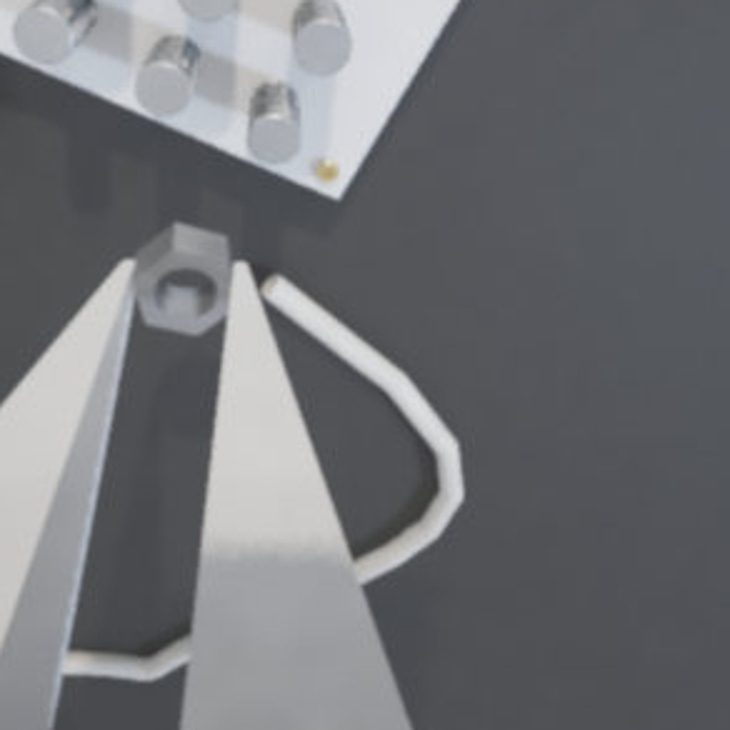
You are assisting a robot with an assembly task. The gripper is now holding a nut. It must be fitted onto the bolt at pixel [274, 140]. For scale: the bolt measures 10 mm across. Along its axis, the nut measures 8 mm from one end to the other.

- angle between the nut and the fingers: 9°

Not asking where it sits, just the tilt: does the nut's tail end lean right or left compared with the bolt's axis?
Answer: right

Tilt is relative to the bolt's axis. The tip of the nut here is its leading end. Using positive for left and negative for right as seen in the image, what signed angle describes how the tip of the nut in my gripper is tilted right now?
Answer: 5°
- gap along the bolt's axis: 7.7 mm

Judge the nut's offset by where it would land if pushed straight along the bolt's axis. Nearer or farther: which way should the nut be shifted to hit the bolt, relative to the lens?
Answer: Nearer

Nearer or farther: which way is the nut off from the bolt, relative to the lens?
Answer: Farther
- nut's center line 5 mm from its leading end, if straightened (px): [183, 281]
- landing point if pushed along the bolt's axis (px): [191, 241]
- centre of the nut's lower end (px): [187, 264]
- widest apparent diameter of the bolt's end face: 55 px
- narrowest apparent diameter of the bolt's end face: 50 px
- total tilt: 5°
